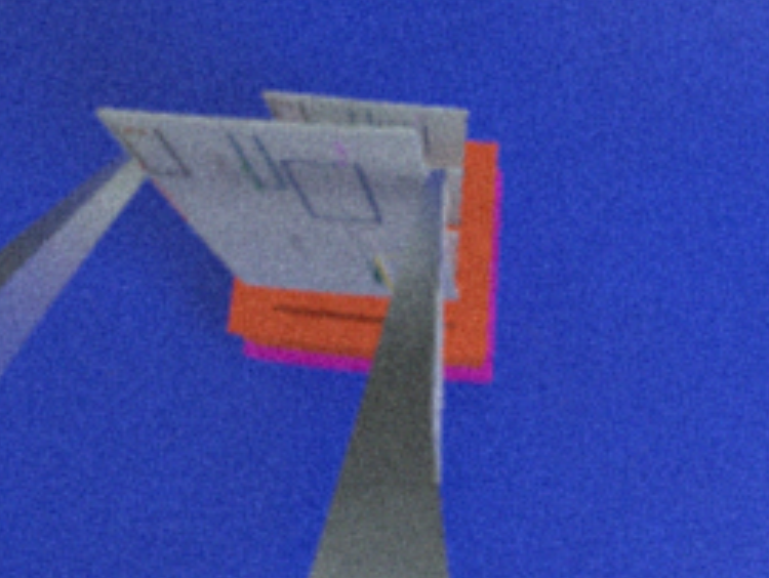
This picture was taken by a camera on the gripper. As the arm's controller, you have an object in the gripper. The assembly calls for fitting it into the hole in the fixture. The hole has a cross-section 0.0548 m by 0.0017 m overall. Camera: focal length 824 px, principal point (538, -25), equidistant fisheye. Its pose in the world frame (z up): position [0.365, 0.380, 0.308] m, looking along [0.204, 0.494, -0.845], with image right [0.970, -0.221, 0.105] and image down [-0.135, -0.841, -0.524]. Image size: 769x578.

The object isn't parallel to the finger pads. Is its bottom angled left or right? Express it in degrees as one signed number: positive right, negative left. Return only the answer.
0

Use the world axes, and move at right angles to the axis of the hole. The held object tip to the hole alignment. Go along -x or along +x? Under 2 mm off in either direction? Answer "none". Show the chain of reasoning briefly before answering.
Move right ≈ -1.2 mm, along [0.97, -0.22, 0.00]
Move toward the bottom of the picture ≈ 0.1 mm, along [-0.22, -0.97, 0.00]
x: -1.2 × 0.97 + 0.1 × -0.22 = -1.2 mm
Answer: none

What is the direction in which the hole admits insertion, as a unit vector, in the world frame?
[0.00, 0.00, -1.00]

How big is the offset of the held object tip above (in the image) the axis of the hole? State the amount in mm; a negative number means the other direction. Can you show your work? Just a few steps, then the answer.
Bottom at (348, 292), hole at (361, 317)
Gap along the axis ≈ 45.6 mm
Pushed straight in, it lands at (365, 317)
Its miss has a component of 0.4 px toward the top of the picture
Scale that way ≈ 3.25 px/mm
Offset = 0.4 / 3.25 = 0.1 mm
Answer: +0.1

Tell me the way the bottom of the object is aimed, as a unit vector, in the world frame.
[0.06, -0.15, -0.99]

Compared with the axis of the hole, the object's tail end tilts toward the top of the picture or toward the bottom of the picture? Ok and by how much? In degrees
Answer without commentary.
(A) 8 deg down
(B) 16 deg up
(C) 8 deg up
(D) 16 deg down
C

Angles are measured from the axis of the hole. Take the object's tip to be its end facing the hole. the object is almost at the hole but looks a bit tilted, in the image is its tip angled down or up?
its tip is angled down.

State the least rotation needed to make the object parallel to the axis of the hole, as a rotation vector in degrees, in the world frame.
[9, 4, 0]
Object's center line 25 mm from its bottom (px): (326, 258)
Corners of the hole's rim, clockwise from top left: (274, 304), (451, 323), (451, 328), (273, 310)
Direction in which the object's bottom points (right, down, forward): [-0.01, 0.64, 0.77]
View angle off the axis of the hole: 10 deg
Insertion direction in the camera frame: [-0.11, 0.52, 0.85]
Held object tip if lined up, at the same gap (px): (343, 292)
